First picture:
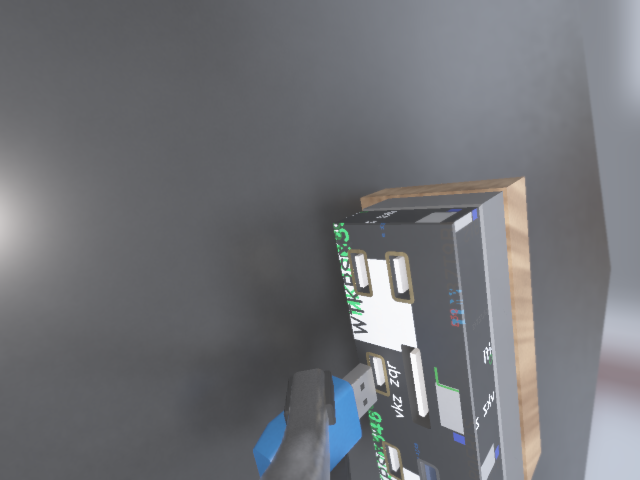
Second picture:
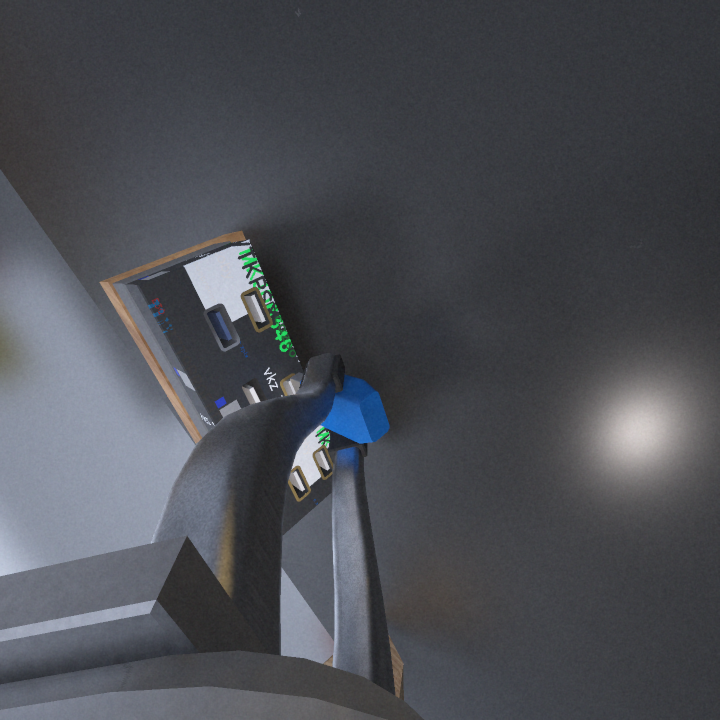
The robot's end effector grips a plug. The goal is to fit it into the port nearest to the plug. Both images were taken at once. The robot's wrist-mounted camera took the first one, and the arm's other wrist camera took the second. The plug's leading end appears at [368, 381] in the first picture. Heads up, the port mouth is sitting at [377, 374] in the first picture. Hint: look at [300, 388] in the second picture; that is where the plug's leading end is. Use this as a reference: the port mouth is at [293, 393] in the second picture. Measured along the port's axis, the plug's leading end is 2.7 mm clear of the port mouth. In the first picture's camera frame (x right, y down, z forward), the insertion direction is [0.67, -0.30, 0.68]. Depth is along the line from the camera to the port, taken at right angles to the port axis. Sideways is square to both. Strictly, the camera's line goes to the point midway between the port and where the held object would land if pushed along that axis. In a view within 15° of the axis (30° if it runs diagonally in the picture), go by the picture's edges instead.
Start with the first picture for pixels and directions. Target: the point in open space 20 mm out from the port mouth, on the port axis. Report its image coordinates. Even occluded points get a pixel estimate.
[336, 414]
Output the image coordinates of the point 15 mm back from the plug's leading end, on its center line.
[338, 411]
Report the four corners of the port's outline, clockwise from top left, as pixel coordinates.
[368, 354], [381, 358], [387, 393], [374, 388]
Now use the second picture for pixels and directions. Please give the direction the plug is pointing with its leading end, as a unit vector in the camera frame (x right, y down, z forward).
[-0.64, -0.15, 0.75]
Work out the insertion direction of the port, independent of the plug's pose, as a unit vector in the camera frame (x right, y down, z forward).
[-0.64, -0.15, 0.75]
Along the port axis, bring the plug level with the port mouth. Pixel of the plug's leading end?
[296, 387]
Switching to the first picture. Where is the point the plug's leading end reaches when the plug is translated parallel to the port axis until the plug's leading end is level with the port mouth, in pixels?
[373, 376]
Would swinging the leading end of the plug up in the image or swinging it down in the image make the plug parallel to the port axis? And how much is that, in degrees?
0 deg
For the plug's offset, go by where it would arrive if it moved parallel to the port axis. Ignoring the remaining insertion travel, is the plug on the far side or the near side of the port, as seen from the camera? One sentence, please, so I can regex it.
It is on the far side.
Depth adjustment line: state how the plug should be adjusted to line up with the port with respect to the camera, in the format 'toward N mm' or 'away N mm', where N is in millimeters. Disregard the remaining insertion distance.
toward 2 mm
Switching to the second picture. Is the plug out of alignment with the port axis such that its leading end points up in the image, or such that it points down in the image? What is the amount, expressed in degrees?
0 deg
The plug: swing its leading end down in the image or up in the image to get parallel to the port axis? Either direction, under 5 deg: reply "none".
none
